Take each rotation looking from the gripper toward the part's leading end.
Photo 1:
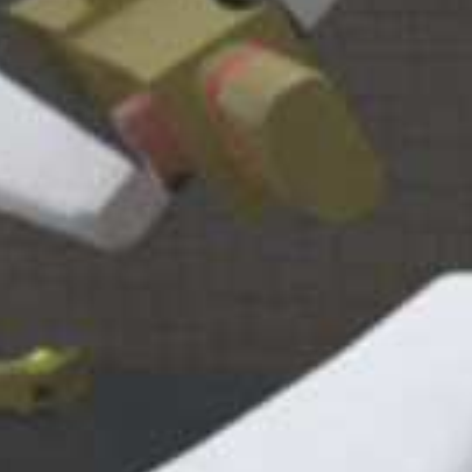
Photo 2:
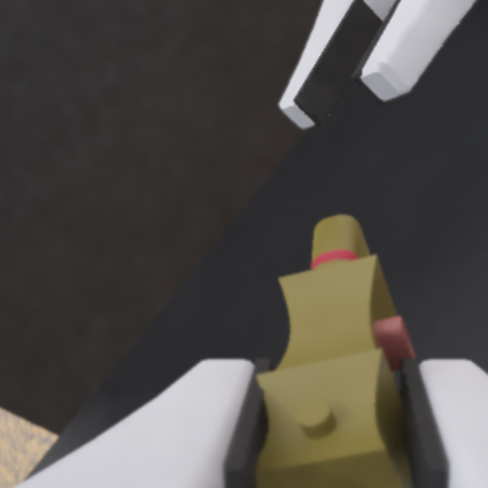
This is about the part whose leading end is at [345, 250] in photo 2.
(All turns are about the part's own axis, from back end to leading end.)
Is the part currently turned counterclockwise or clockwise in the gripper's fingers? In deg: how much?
Counterclockwise, 17.4°
